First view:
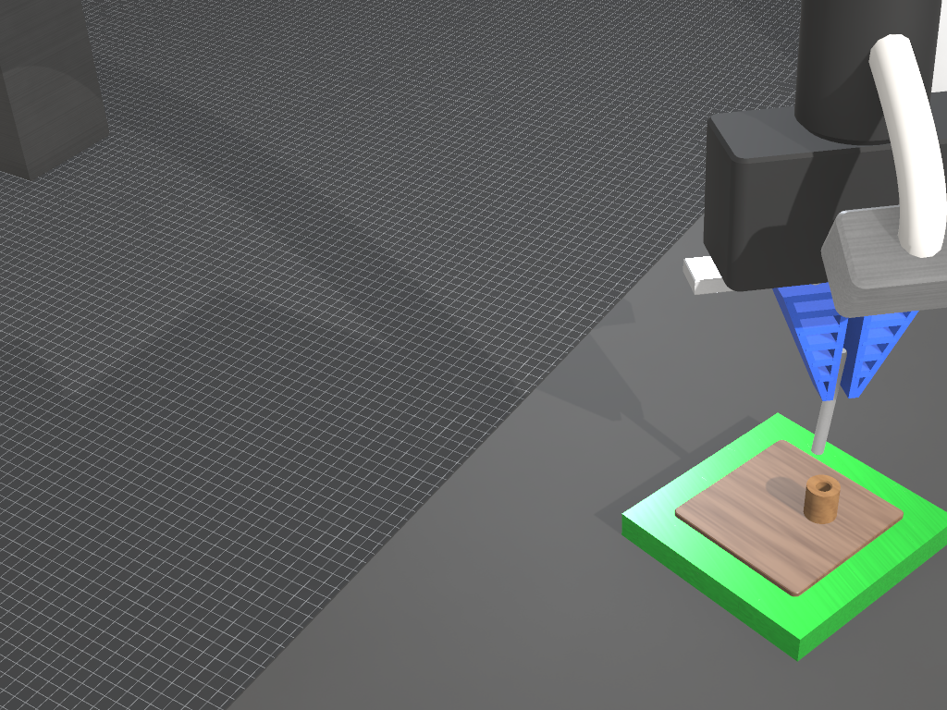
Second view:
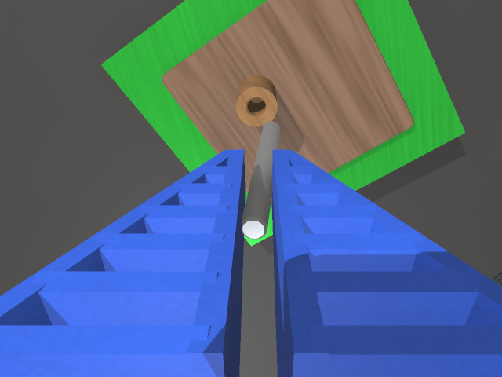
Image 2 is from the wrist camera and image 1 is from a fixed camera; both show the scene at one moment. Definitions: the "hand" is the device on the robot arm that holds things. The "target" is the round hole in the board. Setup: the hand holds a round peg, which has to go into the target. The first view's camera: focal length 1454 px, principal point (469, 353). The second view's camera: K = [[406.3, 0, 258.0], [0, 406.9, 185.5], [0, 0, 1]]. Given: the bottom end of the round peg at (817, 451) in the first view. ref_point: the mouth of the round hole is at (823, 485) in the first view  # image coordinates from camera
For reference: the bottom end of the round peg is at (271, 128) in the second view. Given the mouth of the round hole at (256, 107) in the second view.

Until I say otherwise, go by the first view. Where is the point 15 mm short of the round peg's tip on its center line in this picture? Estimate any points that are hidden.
(824, 421)
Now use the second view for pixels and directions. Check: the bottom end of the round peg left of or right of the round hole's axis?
Right
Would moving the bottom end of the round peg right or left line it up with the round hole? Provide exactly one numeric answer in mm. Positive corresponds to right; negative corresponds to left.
-4
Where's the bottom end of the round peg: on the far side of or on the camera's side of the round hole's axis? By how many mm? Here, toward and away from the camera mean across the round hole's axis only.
0 mm
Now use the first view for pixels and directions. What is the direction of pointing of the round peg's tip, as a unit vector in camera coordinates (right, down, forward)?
[-0.04, 0.81, 0.58]
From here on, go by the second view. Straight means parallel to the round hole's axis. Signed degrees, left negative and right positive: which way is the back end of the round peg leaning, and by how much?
-5°
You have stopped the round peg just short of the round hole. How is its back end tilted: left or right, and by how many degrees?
Left, 5°
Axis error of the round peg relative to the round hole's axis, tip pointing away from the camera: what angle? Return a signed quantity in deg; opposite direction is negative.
0
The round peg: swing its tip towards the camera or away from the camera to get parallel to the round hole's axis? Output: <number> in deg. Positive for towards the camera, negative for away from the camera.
0
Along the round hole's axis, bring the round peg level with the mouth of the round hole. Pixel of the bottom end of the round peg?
(269, 108)
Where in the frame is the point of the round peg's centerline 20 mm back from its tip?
(266, 159)
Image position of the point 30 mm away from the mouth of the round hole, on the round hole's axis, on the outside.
(256, 144)
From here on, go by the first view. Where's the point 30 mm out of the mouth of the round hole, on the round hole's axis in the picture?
(830, 427)
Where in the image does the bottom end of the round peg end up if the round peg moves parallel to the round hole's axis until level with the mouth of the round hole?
(812, 486)
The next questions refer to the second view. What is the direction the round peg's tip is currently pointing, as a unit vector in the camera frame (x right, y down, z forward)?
[0.09, -0.48, 0.87]
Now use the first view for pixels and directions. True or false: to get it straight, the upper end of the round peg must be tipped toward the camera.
True
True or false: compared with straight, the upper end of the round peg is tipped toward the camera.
False
